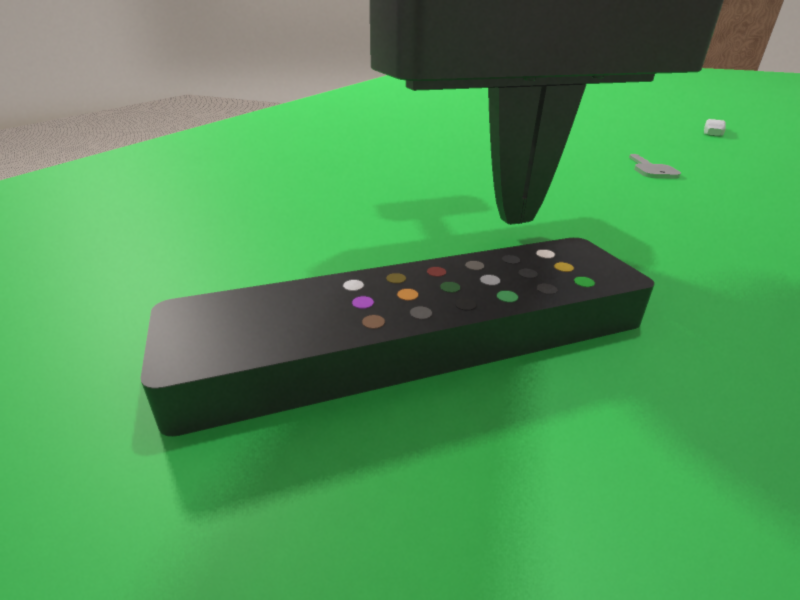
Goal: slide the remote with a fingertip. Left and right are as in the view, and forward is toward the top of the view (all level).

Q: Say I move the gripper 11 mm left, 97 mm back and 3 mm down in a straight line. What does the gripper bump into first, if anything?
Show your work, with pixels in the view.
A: Path of the gripper's tip: (516, 221) to (542, 334)
Height above the table: 7 mm to 4 mm
After 47 mm, a finger hits the remote at (538, 242).
Answer: The remote
